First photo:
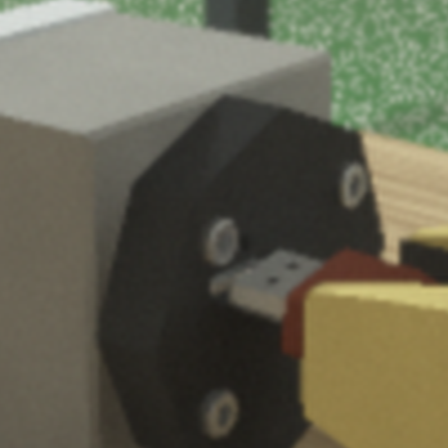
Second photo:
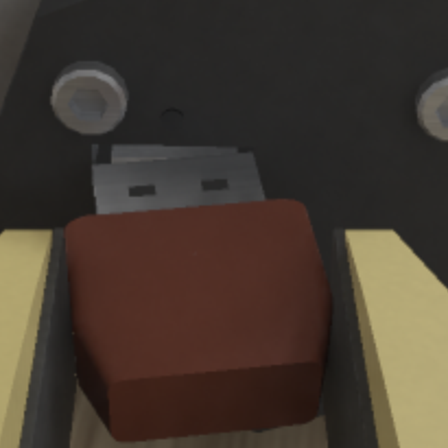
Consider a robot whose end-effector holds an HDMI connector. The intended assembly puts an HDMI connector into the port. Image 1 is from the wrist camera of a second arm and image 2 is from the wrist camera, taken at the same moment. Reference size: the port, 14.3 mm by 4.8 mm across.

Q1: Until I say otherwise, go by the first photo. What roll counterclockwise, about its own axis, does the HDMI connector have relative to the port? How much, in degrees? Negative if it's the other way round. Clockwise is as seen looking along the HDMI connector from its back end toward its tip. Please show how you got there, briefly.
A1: Across its tip, its midline runs from [251, 295] to [254, 265]
Matched to the port, that would run from [251, 295] to [254, 265]
So it's rolled about 0°
Final answer: 0
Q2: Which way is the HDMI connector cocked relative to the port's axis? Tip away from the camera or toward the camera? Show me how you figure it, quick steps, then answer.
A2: If it were straight, the HDMI connector would be seen about 56° from end-on
It's seen about 68° from end-on
Its back end leans 68 - 56 = 12° away from the camera, so its tip points toward the camera
Final answer: Toward
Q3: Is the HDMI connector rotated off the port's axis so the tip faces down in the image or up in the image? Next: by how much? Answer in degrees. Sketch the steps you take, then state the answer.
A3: Tip at [252, 280]
10 mm back along its center line: [319, 300]
If it were straight, that would be at [313, 297]
The difference has a component of 1.3 px down in the image
At about 7.5 px/mm, that's 1.3 / 7.5 = 0.2 mm
Its back end leans asin(0.2 / 10) = 1° that way, so its tip points up in the image
Final answer: Up, 1 deg
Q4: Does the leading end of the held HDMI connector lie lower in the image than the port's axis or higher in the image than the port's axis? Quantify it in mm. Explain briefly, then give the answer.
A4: Tip at [252, 280], port at [244, 278]
Gap along the axis ≈ 1.4 mm
Pushed straight in, it lands at [245, 278]
Its miss has a component of 0.7 px up in the image
Scale that way ≈ 7.32 px/mm
Offset = 0.7 / 7.32 = 0.1 mm
Final answer: Higher, 0.1 mm
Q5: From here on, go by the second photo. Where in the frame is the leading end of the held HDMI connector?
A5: [172, 176]
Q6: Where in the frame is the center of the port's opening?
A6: [173, 169]
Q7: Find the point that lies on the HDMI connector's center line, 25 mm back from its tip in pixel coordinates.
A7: [213, 391]
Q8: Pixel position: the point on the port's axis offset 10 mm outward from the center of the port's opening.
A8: [166, 235]
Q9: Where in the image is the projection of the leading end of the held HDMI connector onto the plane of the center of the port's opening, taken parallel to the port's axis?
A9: [173, 168]
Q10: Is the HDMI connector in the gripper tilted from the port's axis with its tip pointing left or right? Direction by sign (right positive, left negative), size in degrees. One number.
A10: -10
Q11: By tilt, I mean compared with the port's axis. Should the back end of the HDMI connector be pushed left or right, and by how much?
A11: Left, 10°
